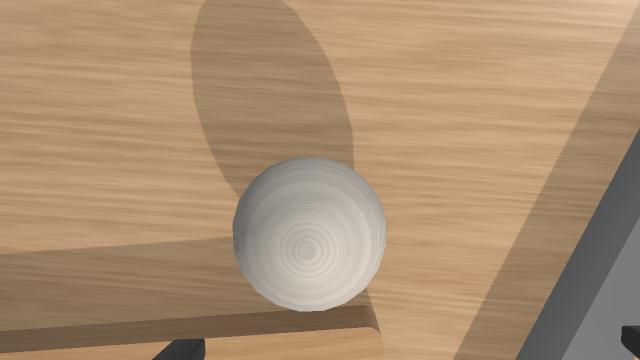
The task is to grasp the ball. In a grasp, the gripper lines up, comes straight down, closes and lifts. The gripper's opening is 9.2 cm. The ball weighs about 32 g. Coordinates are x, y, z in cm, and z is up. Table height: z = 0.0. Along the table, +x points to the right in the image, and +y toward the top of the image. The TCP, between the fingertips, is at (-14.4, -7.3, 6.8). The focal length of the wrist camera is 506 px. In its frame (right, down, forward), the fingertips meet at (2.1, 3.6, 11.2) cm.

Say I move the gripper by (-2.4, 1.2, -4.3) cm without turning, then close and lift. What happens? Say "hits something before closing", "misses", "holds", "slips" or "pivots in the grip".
holds
